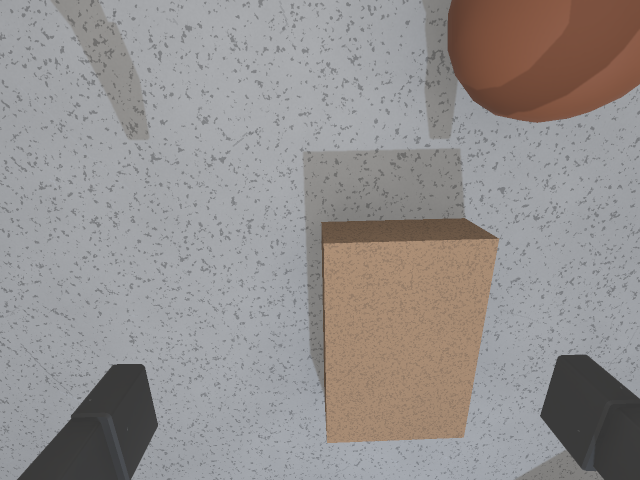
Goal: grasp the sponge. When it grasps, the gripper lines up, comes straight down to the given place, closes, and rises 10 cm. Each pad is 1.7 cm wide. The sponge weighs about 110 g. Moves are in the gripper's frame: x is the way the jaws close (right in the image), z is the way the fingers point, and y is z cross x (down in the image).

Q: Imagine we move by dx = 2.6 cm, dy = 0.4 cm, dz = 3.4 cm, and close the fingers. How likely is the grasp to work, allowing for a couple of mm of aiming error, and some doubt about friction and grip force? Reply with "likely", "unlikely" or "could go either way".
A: unlikely

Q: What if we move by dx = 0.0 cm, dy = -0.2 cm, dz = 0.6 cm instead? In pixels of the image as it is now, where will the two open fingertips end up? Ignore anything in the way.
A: (161, 370) and (533, 362)

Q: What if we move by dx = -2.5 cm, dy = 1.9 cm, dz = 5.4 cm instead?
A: (158, 331) and (391, 327)

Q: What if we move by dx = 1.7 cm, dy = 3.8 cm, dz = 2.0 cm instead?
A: (248, 434) and (529, 426)
